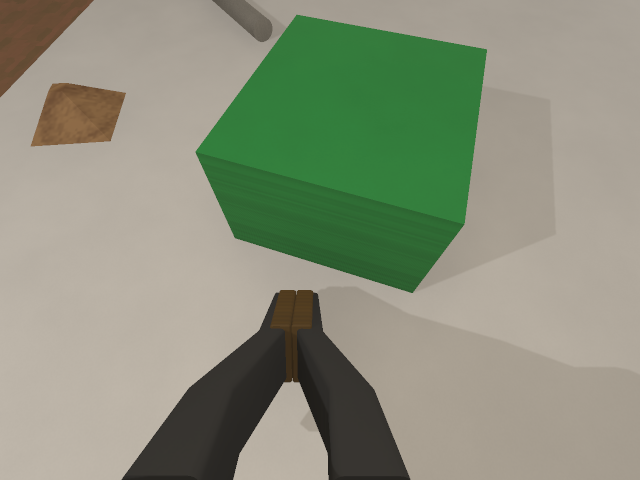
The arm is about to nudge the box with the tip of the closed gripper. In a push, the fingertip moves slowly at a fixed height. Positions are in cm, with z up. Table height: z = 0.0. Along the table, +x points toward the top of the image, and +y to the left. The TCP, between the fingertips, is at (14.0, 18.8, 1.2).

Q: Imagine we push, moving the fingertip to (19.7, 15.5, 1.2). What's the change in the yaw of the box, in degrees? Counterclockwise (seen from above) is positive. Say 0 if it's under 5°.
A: 15
